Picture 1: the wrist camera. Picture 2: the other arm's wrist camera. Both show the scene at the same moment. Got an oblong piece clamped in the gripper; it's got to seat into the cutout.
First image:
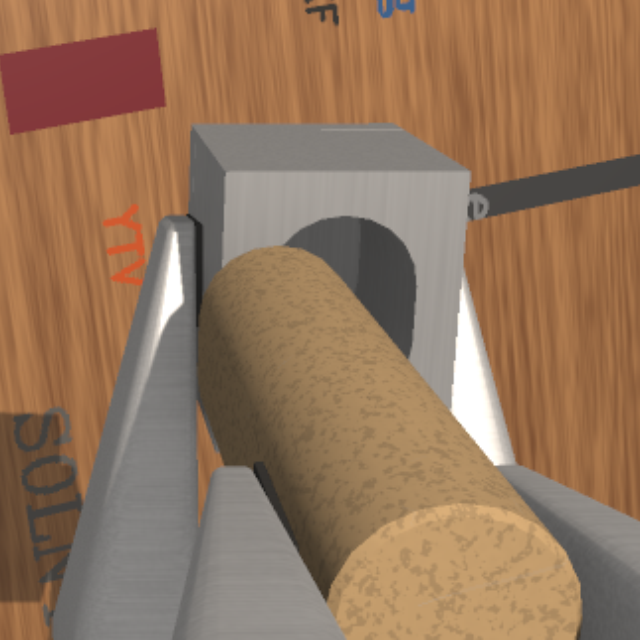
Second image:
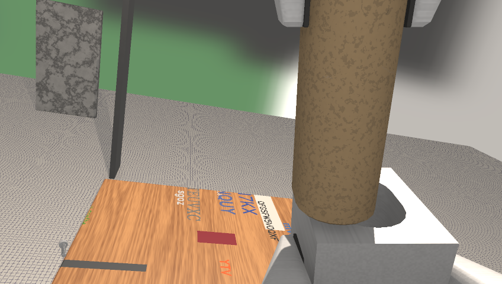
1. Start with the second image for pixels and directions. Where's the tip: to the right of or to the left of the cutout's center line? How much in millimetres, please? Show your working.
Tip at (330, 196), cutout at (361, 198)
Gap along the axis ≈ 2.1 mm
Pushed straight in, it lands at (329, 204)
Its miss has a component of 30.4 px to the left
Scale that way ≈ 4.14 px/mm
Offset = 30.4 / 4.14 = 7.3 mm
Answer: 7.3 mm left
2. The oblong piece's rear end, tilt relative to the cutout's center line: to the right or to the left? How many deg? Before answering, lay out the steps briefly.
Tip at (330, 196)
30 mm back along its center line: (342, 75)
If it were straight, that would be at (342, 75)
The difference has a component of 0.0 px to the right
At about 4.78 px/mm, that's 0.0 / 4.78 = 0.0 mm
Its rear end leans asin(0.0 / 30) = 0° that way
Answer: 0°
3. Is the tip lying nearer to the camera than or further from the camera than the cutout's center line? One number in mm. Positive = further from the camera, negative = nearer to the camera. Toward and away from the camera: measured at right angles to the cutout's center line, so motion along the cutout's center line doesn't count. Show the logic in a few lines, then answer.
The second image: tip at (330, 196), cutout at (361, 198)
The first image: tip at (272, 343), cutout at (339, 316)
Let g be the gap along the axis, d the offset away from the second image's camera, and s the offset to the right in the second image
s ≈ -7.4 mm
In the second image it looks -0.9 mm out along the axis: 0.88 g + 0.48 d + 0.02 s = -0.9
In the first image it looks -8.6 mm across the axis (right is positive): 0.82 d + 0.57 s = -8.6
Solving: g = 2.1 mm, d = -5.3 mm
Answer: -5.3
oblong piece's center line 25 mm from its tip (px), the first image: (322, 435)
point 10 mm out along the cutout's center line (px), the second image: (365, 162)
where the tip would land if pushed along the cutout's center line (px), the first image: (268, 337)
